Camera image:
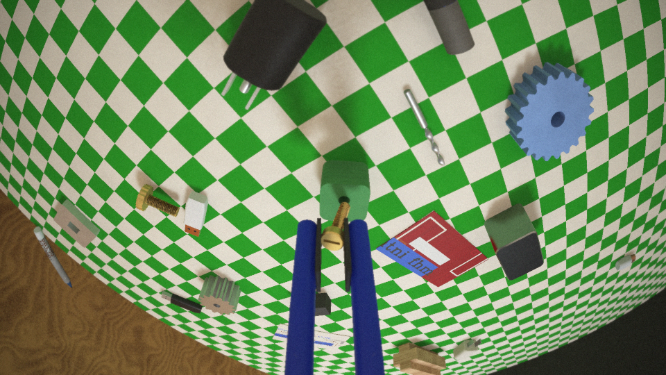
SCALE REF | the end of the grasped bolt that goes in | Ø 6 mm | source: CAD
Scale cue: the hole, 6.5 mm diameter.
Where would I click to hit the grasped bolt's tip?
(345, 206)
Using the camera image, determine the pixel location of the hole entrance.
(344, 200)
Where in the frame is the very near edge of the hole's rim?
(344, 196)
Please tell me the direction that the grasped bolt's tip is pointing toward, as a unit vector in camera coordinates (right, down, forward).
[0.23, -0.46, 0.85]
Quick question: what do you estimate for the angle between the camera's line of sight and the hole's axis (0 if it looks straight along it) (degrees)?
42°
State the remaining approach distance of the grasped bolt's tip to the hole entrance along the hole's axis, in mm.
2 mm
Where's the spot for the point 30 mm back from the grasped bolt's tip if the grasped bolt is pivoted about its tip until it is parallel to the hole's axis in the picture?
(344, 249)
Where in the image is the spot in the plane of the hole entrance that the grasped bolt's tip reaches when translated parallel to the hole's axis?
(345, 203)
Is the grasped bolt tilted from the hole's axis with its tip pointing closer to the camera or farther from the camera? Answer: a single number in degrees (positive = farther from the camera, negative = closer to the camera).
11
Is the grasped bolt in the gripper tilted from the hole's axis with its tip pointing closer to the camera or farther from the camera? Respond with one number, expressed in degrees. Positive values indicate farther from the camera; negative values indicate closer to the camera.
11
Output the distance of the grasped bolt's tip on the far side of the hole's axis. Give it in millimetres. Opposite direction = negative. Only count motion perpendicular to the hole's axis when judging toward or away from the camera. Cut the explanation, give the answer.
2
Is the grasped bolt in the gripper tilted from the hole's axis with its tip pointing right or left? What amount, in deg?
Right, 11°
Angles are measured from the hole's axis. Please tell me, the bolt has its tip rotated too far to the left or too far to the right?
Too far to the right.
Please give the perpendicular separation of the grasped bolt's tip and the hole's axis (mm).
2 mm
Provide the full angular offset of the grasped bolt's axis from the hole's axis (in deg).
15°
